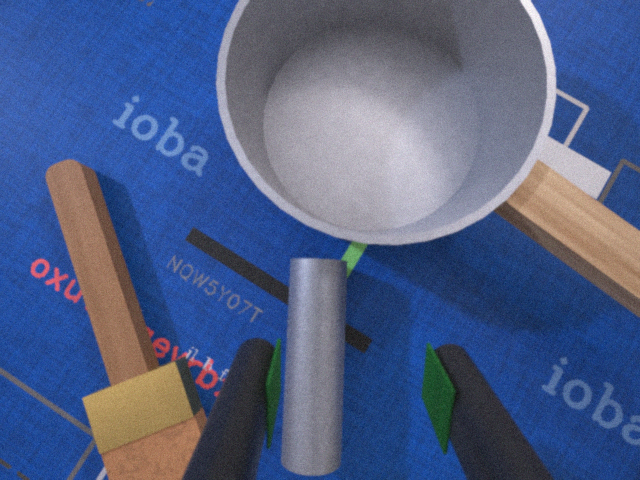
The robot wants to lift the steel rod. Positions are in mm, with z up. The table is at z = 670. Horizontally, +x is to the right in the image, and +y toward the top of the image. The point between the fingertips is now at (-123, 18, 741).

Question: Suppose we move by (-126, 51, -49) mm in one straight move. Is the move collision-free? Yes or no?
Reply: Yes

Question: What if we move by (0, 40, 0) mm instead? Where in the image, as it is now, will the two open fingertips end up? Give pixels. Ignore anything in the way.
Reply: (282, 237) and (420, 241)

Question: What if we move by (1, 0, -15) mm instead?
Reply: (289, 356) and (416, 360)
